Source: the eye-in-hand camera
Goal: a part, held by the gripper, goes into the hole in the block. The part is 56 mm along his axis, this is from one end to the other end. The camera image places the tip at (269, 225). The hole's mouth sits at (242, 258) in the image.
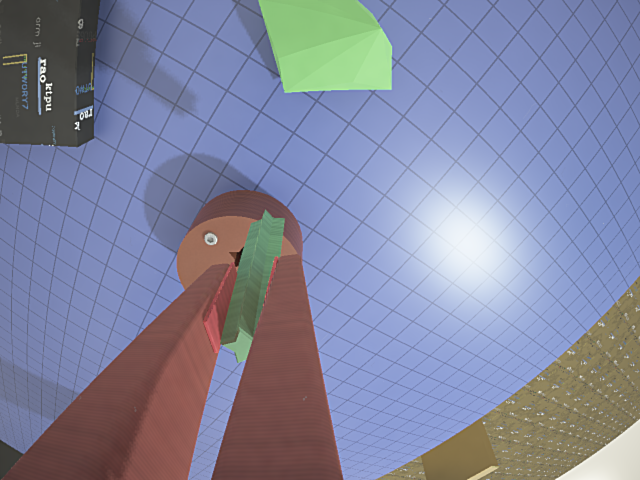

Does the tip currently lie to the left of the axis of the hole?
no

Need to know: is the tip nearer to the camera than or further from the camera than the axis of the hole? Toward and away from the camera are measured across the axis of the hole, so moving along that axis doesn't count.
nearer

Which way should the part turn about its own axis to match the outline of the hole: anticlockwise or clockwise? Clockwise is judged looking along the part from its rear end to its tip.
clockwise

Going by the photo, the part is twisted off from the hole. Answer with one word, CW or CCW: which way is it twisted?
CCW

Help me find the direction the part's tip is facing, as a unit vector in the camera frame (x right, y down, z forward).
[-0.04, -0.50, 0.87]

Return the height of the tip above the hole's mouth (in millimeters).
21.2 mm

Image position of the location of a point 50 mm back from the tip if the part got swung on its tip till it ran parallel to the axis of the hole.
(250, 329)

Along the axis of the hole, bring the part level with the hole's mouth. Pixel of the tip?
(273, 200)
